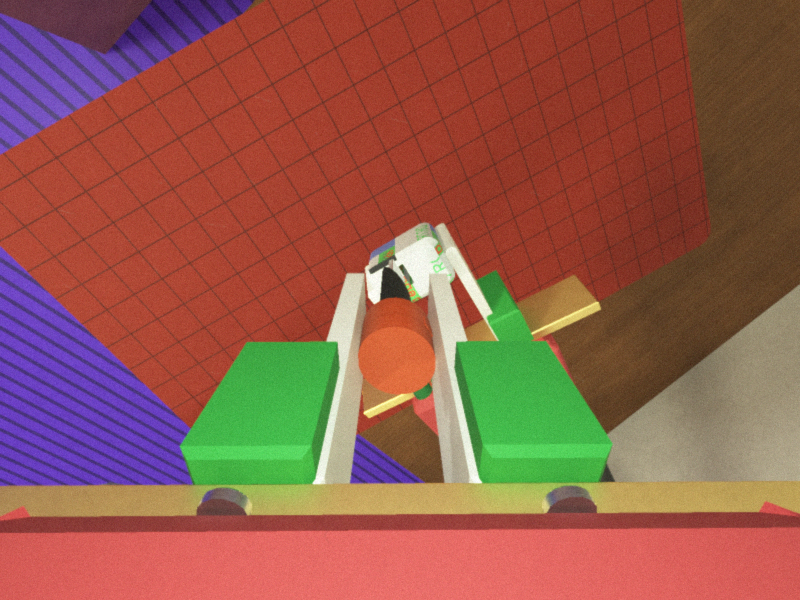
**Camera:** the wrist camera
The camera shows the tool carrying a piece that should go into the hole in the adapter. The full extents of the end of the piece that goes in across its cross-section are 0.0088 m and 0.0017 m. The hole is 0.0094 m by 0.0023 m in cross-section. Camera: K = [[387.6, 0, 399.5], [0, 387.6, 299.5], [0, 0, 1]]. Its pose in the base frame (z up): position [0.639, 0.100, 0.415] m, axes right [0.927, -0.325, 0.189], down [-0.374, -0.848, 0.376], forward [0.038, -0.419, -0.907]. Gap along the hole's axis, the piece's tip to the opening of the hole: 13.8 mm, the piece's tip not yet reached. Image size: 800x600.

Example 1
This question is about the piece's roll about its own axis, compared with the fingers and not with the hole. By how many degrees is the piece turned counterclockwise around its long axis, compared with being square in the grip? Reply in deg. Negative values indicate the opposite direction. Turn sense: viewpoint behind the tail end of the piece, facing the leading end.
28

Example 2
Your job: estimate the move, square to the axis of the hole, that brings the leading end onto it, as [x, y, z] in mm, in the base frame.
[1.1, -8.3, 0.2]

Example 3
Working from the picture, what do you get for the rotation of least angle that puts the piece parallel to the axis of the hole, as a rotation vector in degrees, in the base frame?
[0, 0, 0]

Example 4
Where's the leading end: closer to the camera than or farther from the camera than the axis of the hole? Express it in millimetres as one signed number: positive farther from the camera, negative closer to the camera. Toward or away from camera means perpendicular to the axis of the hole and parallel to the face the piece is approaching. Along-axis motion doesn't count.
-8

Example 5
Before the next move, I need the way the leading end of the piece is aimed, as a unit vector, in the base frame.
[0.19, 0.00, -0.98]

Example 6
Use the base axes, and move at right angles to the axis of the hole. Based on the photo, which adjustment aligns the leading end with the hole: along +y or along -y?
-y

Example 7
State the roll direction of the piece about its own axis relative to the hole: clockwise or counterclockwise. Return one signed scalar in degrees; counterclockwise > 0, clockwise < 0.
-2

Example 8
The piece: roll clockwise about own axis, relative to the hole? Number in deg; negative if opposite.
2

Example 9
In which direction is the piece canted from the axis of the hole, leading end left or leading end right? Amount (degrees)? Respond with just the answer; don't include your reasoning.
0 deg

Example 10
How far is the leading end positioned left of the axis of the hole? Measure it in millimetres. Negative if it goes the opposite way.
4

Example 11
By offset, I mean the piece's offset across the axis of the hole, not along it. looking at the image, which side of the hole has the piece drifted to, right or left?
left
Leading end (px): (396, 269)
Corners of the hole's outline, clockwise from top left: (397, 266), (402, 263), (414, 282), (410, 285)
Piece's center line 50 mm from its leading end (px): (397, 349)
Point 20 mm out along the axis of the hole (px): (407, 296)
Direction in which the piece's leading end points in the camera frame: [-0.01, -0.44, 0.90]
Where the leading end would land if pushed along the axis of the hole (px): (396, 256)
